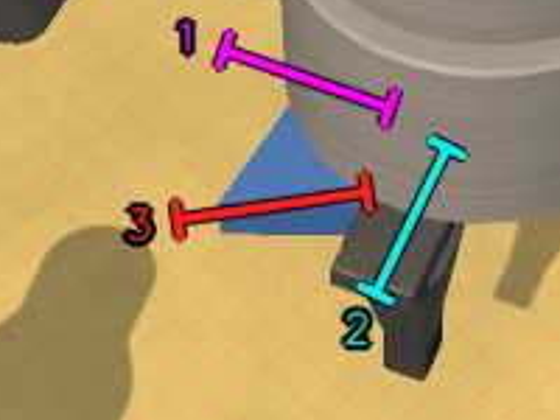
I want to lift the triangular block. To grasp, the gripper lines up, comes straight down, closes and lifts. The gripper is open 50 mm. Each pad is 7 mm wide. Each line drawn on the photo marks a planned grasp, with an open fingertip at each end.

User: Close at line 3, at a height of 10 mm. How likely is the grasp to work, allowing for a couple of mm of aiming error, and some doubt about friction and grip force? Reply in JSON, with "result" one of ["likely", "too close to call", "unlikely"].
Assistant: {"result": "likely"}
